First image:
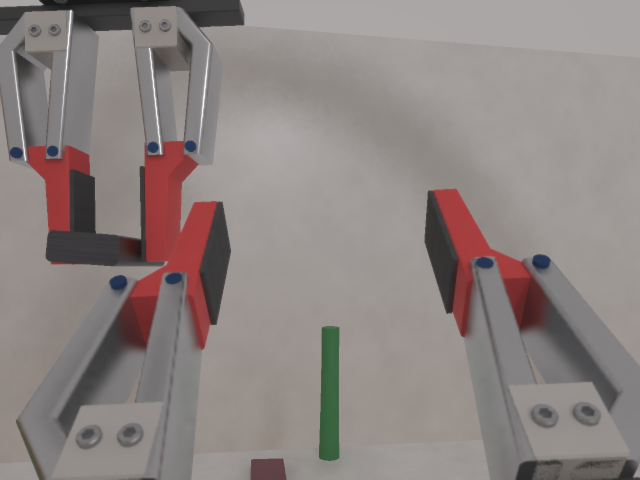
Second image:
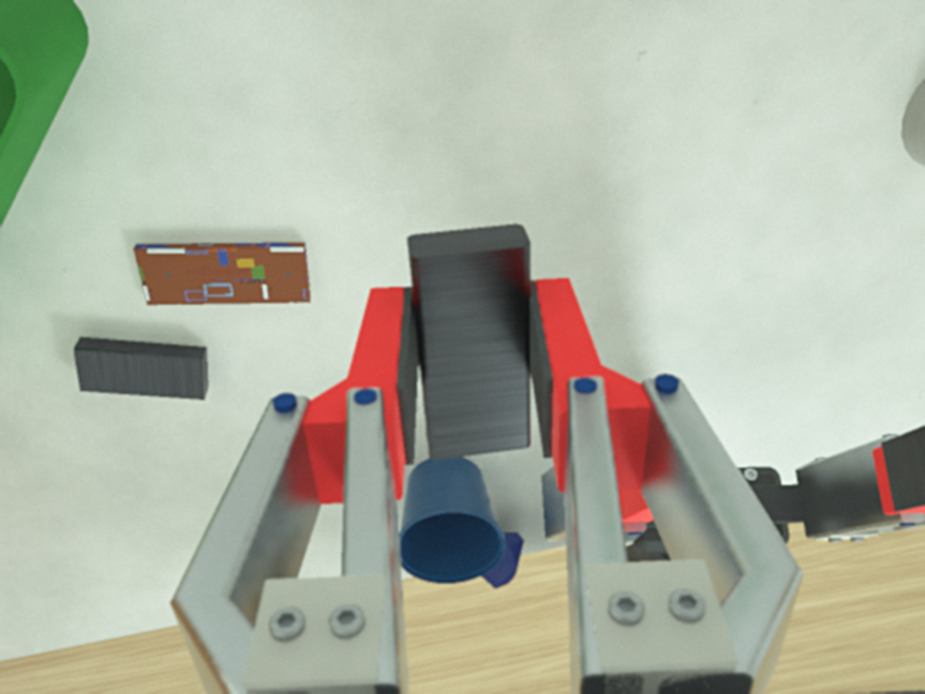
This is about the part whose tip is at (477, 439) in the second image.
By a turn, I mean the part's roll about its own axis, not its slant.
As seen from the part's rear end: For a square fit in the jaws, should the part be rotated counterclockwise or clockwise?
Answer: clockwise
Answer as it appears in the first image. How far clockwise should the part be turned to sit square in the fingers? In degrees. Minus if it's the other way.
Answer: -6
